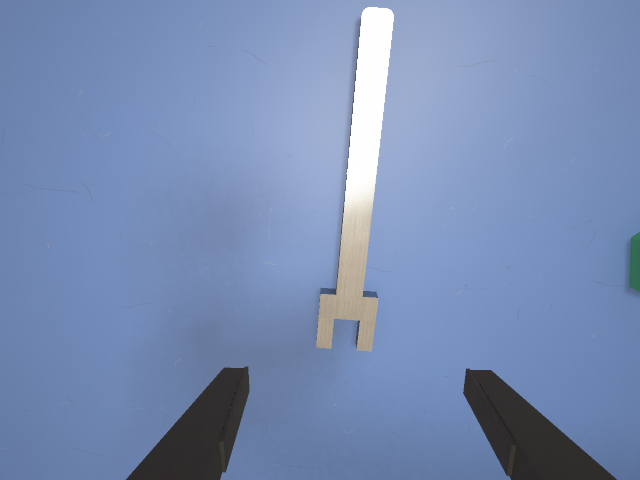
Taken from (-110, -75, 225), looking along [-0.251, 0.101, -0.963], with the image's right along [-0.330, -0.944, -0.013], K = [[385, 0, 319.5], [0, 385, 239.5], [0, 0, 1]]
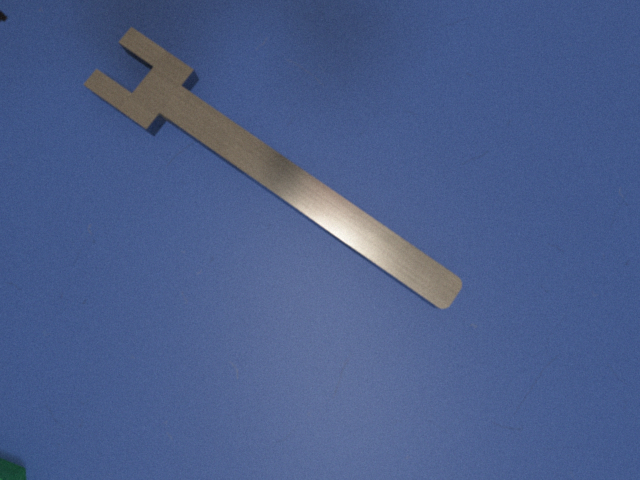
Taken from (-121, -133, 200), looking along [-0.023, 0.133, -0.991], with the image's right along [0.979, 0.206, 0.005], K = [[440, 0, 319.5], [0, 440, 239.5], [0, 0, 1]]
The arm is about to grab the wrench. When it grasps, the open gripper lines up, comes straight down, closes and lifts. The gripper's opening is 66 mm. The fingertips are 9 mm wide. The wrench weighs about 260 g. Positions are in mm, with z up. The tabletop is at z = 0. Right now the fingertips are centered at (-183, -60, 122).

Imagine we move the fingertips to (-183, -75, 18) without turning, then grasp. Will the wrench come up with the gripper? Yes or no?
No
